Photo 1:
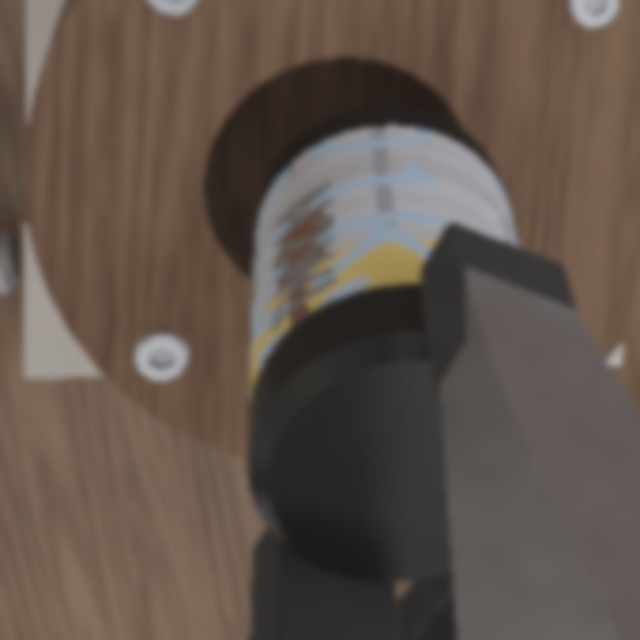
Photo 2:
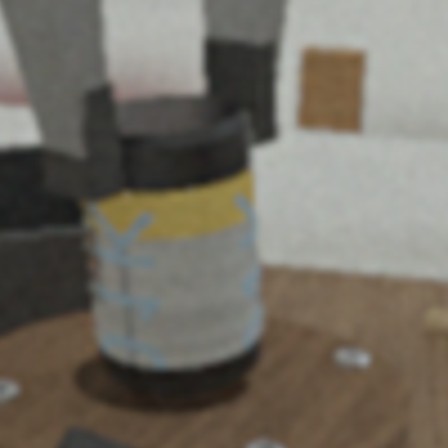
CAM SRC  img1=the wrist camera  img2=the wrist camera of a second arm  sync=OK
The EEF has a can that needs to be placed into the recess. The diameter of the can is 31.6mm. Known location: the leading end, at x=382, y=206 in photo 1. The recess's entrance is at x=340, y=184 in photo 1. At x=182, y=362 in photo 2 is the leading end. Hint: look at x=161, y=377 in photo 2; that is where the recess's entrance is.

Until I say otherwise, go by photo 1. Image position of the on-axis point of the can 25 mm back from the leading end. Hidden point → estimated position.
x=393, y=322
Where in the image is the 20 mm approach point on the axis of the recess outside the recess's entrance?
x=354, y=250
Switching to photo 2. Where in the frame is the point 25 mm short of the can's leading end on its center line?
x=173, y=243
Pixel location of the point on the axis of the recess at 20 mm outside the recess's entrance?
x=164, y=281
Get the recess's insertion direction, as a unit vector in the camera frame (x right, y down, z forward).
[-0.03, 0.98, 0.21]
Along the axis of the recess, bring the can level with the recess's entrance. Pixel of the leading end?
x=181, y=384
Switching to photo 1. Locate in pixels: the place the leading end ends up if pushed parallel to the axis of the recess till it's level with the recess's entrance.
x=378, y=193
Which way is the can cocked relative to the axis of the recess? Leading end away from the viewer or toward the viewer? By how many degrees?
6.8° toward
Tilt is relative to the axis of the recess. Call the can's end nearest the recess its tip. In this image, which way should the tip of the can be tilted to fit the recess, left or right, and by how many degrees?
Left, 4.7 degrees
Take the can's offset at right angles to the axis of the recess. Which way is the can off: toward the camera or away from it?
Away from the camera, 2.5 mm.
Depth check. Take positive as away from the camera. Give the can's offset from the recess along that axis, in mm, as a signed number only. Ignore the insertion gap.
+2.5
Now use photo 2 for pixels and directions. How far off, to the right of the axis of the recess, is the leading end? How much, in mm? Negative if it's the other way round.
4.0
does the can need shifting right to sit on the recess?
no
